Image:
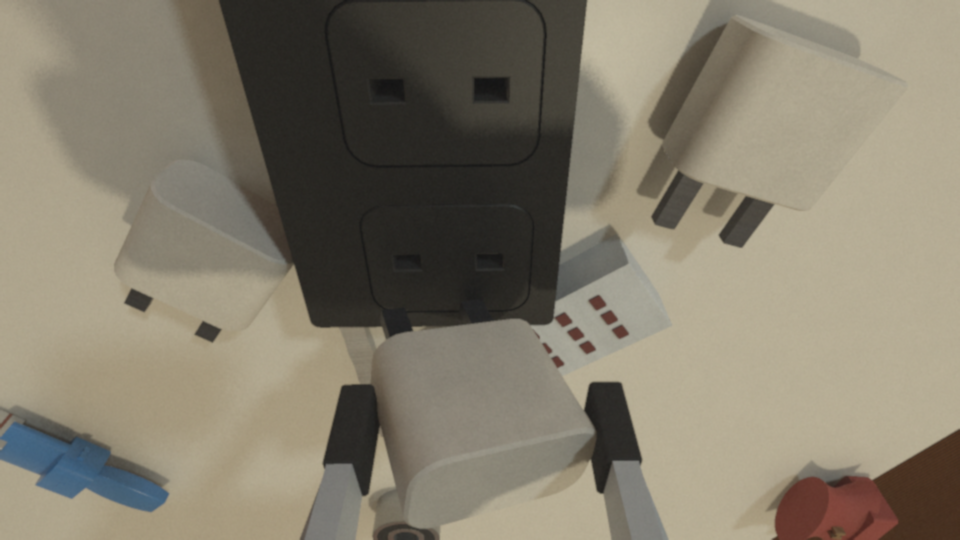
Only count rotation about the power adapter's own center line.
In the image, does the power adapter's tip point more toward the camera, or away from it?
away
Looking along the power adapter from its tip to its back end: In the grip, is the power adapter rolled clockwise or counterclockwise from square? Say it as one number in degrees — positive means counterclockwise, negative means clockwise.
10.4
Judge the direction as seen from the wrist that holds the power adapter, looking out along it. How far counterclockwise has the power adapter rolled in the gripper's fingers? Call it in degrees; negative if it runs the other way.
-10.4
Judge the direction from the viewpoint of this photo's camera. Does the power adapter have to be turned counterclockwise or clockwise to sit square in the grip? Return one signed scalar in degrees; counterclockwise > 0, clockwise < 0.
10.4
